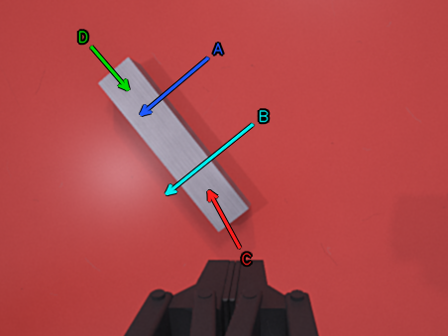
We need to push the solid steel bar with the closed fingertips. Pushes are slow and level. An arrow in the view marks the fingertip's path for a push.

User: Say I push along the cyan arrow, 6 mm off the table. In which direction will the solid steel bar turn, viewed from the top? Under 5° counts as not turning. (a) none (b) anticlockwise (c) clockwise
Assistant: c
